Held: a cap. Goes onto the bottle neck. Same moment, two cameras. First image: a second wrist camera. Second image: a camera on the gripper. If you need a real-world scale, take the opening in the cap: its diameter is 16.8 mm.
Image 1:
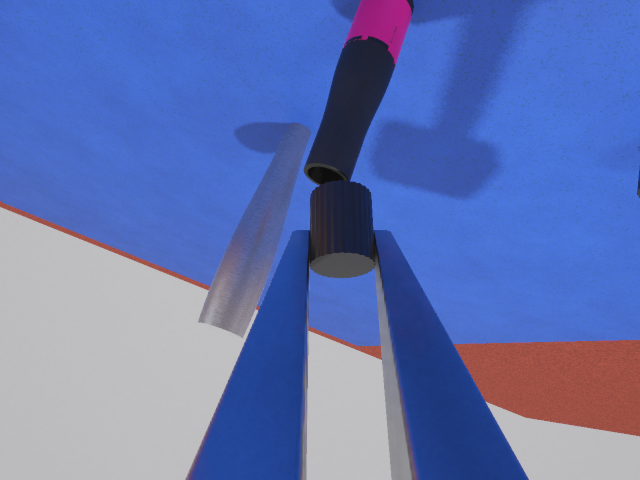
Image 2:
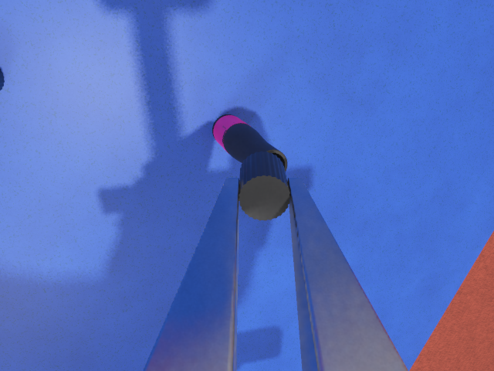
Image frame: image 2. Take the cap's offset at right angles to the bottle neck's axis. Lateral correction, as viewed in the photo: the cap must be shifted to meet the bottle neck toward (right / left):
Right
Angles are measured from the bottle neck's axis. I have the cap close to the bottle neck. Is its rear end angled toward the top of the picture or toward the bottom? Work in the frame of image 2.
Bottom
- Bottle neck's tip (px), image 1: (326, 177)
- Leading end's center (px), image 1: (340, 197)
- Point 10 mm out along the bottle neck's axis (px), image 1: (316, 203)
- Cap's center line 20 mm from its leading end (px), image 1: (341, 251)
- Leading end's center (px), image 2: (262, 172)
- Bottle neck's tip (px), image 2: (271, 166)
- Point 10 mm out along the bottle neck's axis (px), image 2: (280, 173)
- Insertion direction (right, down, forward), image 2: [-0.31, -0.35, 0.89]
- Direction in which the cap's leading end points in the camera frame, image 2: [0.00, -0.45, 0.89]
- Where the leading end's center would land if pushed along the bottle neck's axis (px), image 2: (258, 168)
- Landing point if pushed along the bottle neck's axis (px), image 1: (345, 182)
